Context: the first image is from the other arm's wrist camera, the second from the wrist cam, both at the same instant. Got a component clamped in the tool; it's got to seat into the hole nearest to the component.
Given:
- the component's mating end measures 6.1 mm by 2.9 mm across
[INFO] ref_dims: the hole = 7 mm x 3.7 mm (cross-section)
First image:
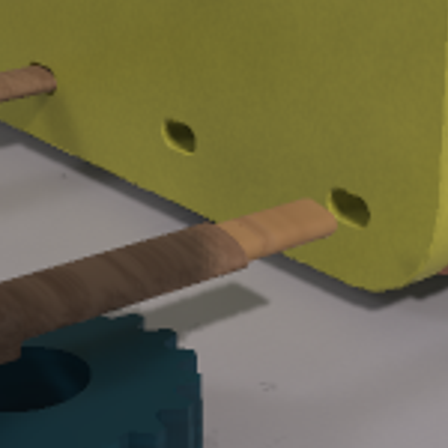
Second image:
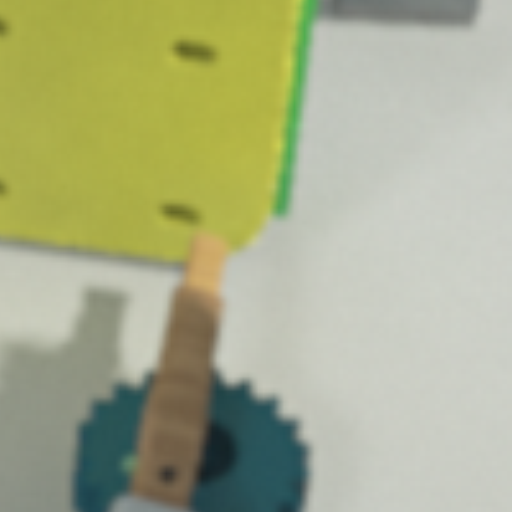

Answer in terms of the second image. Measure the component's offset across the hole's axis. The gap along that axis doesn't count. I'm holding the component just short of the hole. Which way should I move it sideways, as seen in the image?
Left.

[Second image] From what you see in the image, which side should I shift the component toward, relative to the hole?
The left

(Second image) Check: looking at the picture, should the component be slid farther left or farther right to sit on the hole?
Farther left

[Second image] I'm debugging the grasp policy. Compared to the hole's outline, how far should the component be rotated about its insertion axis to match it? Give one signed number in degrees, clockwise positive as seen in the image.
-10.4°

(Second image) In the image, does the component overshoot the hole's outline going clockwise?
Yes.

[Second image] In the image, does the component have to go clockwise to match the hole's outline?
No.

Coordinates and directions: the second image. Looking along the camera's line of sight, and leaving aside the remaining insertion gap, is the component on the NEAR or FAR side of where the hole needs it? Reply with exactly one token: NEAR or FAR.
NEAR

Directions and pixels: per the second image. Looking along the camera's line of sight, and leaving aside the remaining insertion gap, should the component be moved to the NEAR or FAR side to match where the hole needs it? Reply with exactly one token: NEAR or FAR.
FAR
